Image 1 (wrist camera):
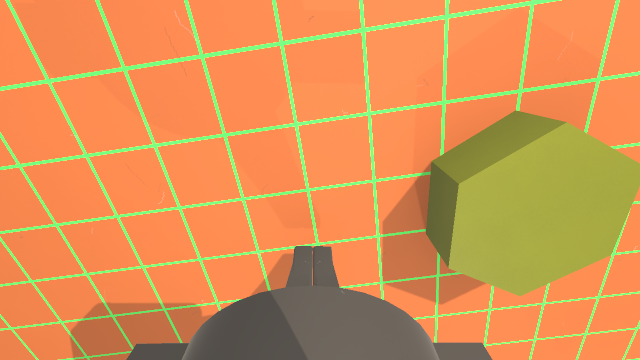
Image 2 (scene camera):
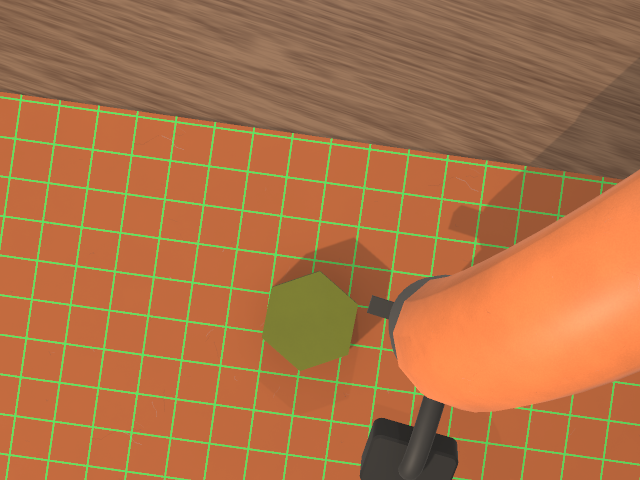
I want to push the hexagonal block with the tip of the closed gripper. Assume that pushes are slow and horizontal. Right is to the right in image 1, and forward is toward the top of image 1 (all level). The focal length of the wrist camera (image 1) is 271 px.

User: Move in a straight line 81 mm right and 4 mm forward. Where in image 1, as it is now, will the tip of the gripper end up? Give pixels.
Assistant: [486, 244]

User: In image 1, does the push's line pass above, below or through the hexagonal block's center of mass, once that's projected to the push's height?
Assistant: Below it

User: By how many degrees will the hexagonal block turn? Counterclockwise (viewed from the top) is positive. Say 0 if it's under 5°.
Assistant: 29

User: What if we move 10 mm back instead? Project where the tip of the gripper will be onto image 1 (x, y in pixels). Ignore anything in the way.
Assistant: [313, 269]
